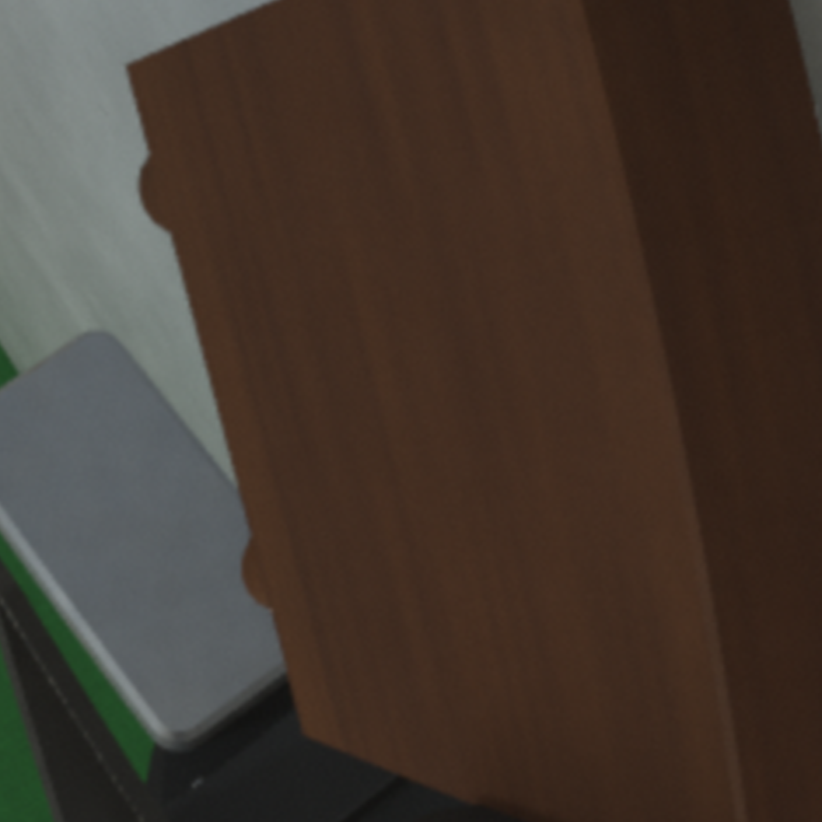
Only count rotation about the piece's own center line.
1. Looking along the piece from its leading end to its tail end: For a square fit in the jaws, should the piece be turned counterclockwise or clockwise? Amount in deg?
counterclockwise, 18 degrees

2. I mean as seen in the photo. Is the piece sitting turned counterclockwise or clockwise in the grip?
counterclockwise

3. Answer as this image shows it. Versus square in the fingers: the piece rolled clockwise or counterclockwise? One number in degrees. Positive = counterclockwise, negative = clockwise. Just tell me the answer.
18

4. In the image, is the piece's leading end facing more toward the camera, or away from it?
away

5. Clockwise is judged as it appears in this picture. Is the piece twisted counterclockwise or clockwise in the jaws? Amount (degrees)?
counterclockwise, 18 degrees
